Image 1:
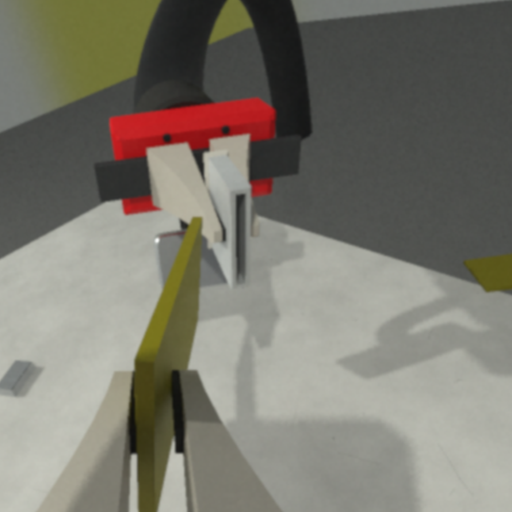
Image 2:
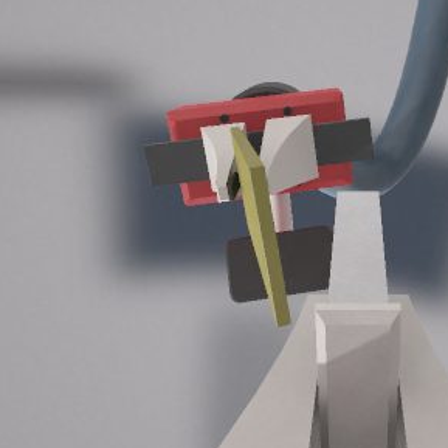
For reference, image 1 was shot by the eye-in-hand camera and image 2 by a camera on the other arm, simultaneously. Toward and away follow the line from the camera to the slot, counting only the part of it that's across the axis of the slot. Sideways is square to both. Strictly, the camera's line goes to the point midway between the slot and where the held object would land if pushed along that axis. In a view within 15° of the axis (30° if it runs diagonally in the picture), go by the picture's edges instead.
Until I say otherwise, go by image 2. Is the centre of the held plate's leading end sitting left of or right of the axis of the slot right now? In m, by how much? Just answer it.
0.0222 m left

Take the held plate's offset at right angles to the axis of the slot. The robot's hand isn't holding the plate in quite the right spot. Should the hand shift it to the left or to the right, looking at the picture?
It should shift it to the right.

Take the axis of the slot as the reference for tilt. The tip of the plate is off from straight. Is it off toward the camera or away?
toward

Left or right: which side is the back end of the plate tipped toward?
Left

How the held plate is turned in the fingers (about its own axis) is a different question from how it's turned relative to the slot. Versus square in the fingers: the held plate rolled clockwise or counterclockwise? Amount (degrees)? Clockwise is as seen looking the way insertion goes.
1 degree clockwise

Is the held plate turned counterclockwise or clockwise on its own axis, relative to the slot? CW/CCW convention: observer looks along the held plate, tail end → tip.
clockwise

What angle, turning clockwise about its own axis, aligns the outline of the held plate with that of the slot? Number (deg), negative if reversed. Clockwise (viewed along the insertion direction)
-6

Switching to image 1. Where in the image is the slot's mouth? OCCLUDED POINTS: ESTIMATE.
(240, 242)

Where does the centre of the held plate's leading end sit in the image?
(195, 269)

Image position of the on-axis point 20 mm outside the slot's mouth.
(255, 266)

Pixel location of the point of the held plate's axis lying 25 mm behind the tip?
(188, 297)

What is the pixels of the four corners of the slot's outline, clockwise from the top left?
(235, 194), (246, 193), (245, 283), (236, 285)

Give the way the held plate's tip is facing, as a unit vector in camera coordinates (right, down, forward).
[0.18, -0.39, 0.90]

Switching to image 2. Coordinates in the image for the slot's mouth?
(358, 285)

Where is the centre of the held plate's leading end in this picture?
(271, 249)

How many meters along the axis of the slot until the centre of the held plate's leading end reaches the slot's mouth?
0.0136 m

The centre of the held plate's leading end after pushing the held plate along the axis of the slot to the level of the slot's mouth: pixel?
(262, 280)

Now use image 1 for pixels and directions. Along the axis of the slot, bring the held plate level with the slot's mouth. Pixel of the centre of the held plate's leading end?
(189, 252)

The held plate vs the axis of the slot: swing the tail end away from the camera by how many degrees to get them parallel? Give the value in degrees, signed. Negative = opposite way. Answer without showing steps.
16

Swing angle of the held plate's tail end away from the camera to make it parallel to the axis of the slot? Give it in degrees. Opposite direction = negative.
16
